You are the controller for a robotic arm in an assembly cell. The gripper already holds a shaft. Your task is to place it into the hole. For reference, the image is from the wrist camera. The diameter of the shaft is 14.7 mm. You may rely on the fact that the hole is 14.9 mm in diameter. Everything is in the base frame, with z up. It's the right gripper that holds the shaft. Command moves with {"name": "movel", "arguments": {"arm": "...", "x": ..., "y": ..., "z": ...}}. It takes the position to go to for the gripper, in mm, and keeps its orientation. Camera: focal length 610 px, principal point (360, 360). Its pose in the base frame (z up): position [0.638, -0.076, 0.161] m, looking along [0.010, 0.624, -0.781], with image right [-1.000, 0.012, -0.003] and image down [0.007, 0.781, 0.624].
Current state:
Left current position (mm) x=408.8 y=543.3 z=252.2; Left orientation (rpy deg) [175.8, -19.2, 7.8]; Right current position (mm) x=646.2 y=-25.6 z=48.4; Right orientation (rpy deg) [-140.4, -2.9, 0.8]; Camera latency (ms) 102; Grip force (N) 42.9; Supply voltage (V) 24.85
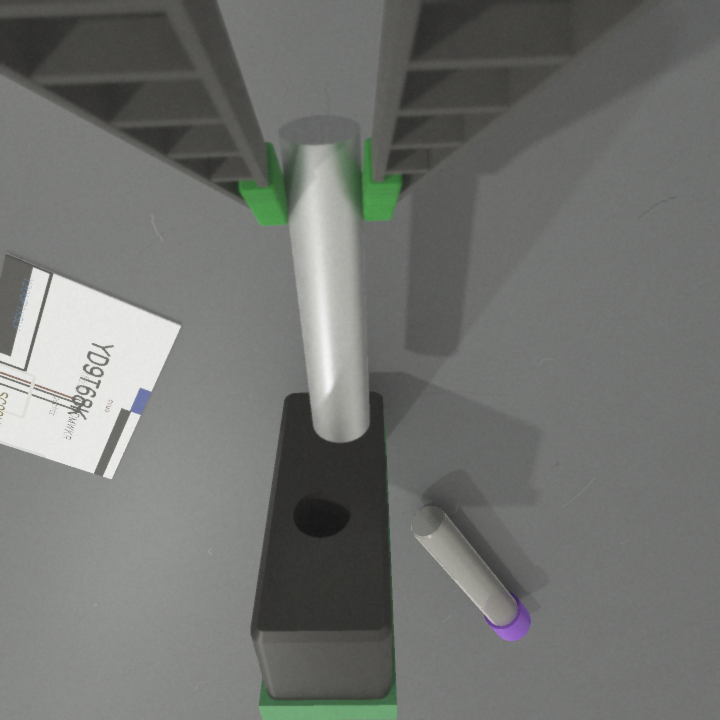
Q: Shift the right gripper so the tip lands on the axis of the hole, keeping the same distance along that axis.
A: {"name": "movel", "arguments": {"arm": "right", "x": 651.7, "y": -25.5, "z": 63.1}}
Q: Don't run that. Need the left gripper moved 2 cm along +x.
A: {"name": "movel", "arguments": {"arm": "left", "x": 428.8, "y": 543.3, "z": 252.2}}
